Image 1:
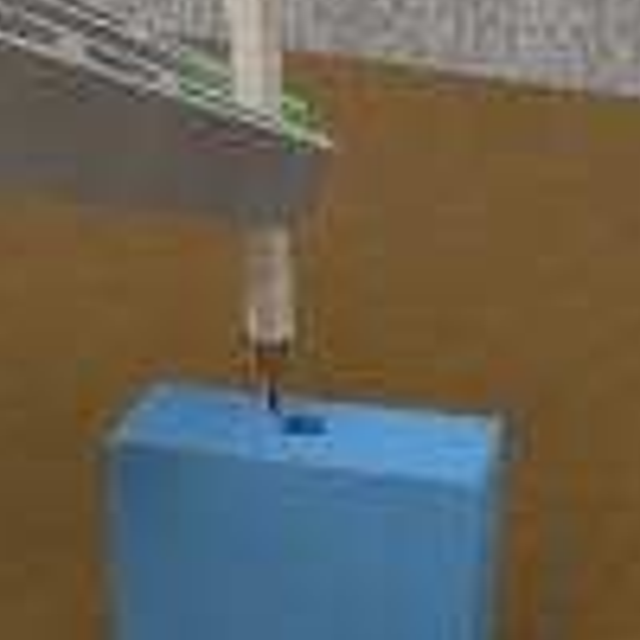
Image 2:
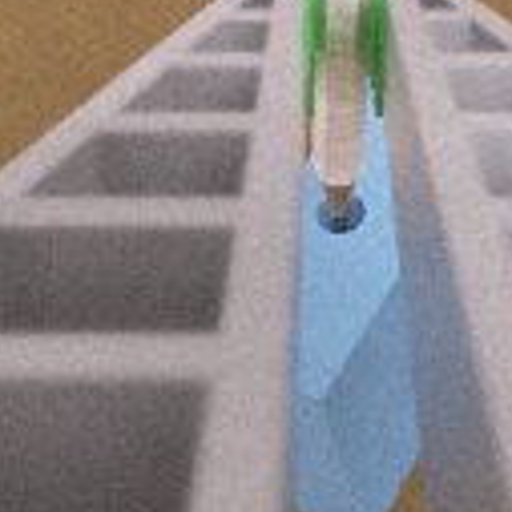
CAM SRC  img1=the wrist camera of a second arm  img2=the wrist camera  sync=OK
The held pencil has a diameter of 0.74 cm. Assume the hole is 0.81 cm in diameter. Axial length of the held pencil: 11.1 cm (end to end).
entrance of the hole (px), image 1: (301, 426)
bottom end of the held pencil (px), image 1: (275, 414)
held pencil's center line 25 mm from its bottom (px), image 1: (267, 281)
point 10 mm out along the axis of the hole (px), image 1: (301, 369)
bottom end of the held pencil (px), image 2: (337, 225)
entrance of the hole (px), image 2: (340, 213)
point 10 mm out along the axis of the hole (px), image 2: (330, 172)
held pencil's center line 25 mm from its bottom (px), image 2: (339, 129)
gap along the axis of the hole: 2.5 mm
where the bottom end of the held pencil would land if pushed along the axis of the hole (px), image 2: (339, 235)
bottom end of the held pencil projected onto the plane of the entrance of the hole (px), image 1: (275, 428)
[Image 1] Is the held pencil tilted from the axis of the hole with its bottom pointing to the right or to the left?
right
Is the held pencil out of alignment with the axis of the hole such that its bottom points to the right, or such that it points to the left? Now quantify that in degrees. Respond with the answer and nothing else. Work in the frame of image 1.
3° right
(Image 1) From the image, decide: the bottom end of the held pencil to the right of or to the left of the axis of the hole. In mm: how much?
4.2 mm left
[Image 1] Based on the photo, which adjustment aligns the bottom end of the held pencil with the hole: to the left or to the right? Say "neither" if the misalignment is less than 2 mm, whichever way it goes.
right
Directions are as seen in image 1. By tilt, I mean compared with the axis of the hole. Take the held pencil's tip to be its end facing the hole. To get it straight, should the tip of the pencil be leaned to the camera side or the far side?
Lean it 11° to the camera side.
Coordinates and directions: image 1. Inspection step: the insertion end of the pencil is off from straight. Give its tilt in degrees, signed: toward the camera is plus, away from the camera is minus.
-11°
